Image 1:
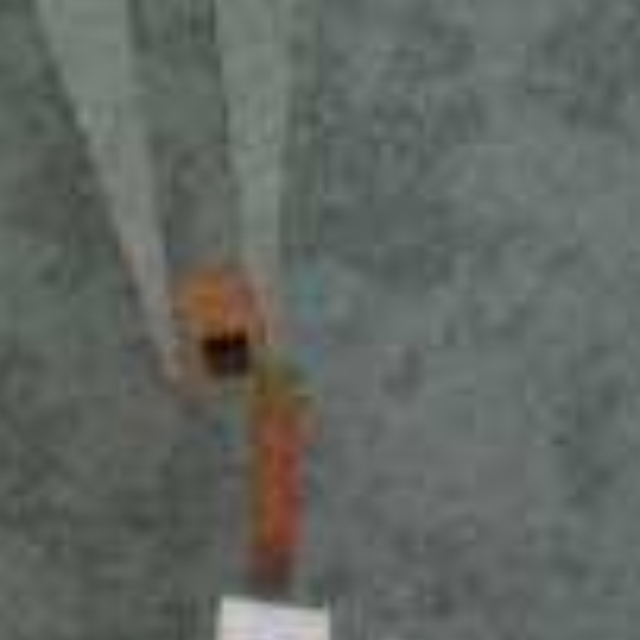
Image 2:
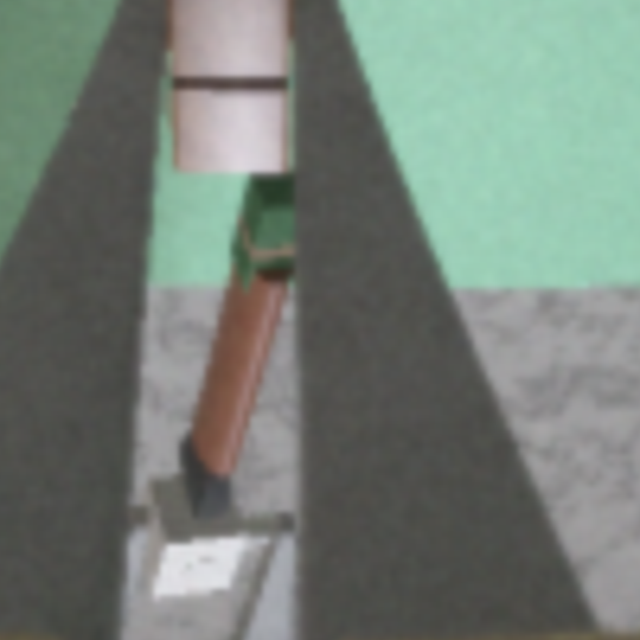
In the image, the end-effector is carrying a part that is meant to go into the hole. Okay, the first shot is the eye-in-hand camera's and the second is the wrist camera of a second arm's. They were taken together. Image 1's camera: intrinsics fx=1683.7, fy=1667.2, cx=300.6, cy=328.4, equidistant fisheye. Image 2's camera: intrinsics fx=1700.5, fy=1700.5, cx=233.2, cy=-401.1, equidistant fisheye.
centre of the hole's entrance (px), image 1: (227, 355)
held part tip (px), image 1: (274, 385)
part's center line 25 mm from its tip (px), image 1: (271, 483)
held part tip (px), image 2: (283, 188)
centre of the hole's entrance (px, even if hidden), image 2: (232, 136)
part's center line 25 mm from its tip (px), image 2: (240, 347)
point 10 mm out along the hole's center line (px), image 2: (233, 214)
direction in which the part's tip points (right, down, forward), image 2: [0.16, -0.88, -0.44]
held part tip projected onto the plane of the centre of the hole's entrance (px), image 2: (283, 124)
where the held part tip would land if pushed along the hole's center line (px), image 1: (264, 362)
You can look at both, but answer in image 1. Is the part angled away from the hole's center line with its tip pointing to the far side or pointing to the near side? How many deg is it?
1° to the near side
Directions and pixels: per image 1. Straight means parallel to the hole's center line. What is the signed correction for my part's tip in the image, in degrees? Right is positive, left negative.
-10°
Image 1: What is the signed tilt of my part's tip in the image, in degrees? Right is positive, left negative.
10°
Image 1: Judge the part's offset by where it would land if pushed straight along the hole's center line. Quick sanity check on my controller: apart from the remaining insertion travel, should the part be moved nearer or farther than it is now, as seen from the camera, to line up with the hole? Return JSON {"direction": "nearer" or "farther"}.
{"direction": "nearer"}
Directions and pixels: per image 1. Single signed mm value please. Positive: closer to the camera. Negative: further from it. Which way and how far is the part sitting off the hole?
-3
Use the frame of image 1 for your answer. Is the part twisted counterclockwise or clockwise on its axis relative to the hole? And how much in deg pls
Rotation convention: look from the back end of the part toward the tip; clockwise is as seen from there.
Hard to tell from this view: somewhere between 50° clockwise and 12° clockwise. I'd look again from closer, or from another side.
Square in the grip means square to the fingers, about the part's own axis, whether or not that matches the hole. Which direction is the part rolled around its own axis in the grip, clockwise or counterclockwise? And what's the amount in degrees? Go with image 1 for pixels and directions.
Can't tell exactly from this view: probably between 34° clockwise and 4° counterclockwise. I'd look again from closer, or from another side.
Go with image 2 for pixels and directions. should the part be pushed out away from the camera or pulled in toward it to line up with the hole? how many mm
pulled in toward the camera, 2 mm
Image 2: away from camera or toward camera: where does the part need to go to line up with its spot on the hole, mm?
toward camera, 2 mm
